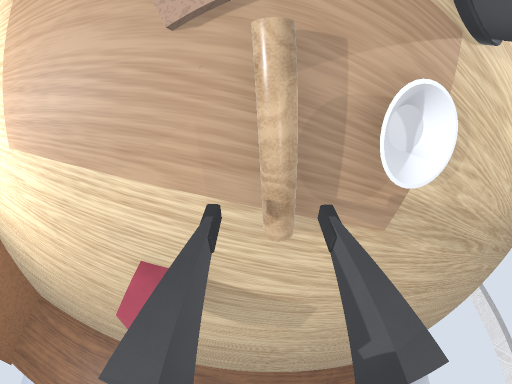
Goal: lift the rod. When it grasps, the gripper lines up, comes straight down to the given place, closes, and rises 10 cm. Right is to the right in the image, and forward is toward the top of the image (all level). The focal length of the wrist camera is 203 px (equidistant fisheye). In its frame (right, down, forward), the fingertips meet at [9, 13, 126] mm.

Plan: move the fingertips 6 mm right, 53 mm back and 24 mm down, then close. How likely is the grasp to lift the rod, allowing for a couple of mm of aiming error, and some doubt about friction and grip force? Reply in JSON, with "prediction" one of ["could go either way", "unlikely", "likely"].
{"prediction": "unlikely"}
